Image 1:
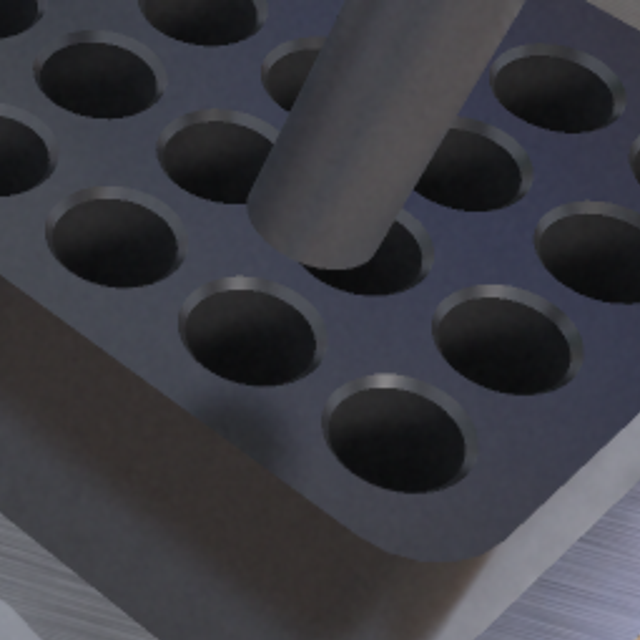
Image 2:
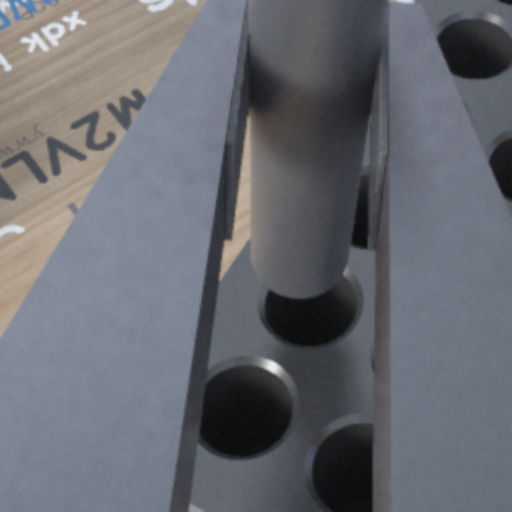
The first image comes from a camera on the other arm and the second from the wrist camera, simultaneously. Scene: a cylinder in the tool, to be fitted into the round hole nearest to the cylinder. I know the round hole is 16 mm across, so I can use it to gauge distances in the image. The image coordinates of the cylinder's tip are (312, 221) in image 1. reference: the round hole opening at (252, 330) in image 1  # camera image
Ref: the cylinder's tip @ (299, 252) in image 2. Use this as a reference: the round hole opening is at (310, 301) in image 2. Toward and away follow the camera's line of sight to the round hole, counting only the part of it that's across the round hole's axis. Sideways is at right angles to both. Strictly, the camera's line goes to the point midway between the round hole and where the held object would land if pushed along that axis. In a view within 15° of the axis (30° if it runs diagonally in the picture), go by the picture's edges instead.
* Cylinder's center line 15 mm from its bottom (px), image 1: (374, 109)
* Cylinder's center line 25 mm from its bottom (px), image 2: (305, 178)
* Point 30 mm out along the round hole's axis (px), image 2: (302, 202)
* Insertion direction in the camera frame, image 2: [0.00, 0.61, 0.79]
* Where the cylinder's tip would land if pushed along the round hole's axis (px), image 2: (305, 311)
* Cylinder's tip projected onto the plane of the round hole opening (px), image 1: (267, 339)
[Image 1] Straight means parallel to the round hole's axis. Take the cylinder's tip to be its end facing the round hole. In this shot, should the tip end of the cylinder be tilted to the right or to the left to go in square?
It should be tilted to the right.
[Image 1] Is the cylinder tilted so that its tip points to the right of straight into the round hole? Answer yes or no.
no
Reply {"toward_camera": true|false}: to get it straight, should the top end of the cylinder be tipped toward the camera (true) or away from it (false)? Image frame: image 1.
{"toward_camera": true}
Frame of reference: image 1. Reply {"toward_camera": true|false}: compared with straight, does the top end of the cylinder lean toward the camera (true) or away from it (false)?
{"toward_camera": false}
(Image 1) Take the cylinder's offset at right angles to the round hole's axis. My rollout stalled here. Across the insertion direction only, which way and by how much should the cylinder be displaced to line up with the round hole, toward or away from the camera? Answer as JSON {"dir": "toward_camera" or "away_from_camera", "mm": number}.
{"dir": "away_from_camera", "mm": 0.7}
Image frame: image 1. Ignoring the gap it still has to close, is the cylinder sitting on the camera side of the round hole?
Yes
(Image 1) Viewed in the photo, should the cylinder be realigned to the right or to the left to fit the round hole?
Left
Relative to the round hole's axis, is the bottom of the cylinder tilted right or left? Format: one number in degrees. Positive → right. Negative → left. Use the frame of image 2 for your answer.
-4.0
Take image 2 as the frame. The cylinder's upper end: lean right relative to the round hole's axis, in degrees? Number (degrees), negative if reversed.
4.0
